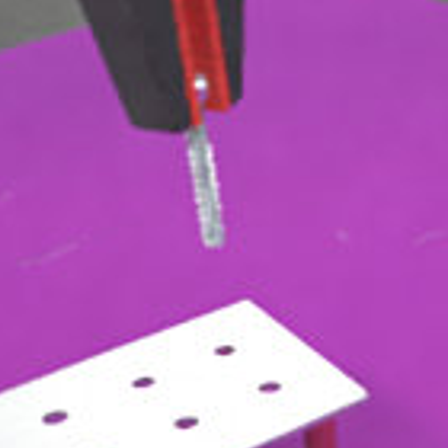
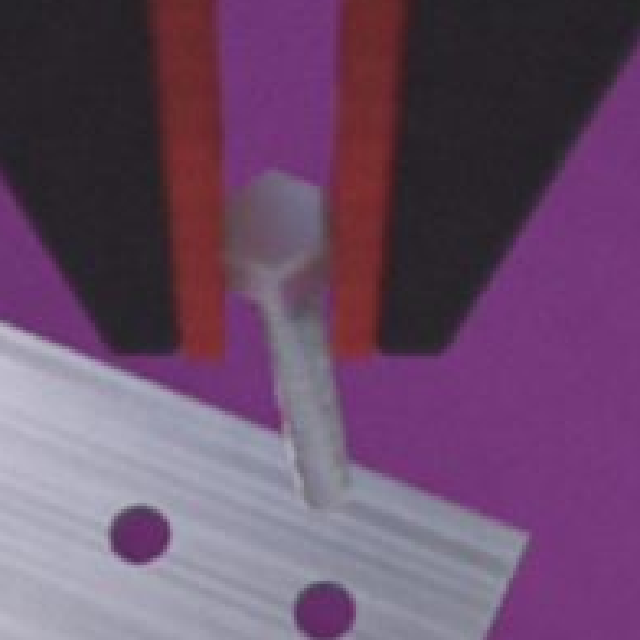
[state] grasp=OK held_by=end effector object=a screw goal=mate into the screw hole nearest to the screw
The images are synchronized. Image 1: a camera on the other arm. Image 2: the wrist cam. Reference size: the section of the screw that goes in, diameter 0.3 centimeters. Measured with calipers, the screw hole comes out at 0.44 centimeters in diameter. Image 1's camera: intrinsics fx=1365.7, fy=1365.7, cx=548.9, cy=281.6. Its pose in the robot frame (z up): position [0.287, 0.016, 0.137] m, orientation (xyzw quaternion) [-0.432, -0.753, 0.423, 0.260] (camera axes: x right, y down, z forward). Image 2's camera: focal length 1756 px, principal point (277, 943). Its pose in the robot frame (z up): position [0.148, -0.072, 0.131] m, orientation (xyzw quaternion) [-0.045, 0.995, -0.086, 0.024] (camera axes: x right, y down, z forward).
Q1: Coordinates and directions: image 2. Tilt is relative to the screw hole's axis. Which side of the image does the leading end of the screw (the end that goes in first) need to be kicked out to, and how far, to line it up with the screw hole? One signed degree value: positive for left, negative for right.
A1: 4.1°
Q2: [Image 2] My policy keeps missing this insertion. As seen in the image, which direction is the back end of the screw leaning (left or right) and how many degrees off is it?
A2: Left, 4.1 degrees
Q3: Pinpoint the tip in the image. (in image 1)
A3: (214, 242)
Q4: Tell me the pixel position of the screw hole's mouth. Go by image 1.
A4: (224, 350)
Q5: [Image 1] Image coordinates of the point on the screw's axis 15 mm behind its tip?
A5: (199, 154)
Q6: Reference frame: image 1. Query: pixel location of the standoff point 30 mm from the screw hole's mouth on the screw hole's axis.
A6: (205, 179)
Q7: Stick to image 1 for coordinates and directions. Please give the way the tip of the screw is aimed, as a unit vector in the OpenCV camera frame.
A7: [0.00, 0.83, 0.56]
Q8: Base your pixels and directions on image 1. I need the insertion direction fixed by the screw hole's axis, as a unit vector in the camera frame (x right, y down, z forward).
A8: [-0.03, 0.86, 0.51]
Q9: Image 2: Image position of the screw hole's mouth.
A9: (324, 611)
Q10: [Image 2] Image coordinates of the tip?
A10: (325, 491)
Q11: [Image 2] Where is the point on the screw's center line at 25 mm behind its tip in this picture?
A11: (277, 245)
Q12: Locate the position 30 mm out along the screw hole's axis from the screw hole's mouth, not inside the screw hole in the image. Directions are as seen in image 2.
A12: (316, 400)
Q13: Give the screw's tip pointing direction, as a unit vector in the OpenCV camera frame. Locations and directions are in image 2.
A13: [0.11, 0.17, 0.98]
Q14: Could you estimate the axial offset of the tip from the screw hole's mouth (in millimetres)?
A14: 19.3 mm
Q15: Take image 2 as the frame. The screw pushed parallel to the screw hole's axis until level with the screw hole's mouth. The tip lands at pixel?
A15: (329, 612)
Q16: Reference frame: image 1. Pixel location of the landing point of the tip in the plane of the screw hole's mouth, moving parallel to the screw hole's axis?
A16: (226, 349)
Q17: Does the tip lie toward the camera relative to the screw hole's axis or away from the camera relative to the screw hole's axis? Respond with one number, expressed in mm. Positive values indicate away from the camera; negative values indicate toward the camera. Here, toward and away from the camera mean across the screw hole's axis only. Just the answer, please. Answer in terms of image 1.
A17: 0.2
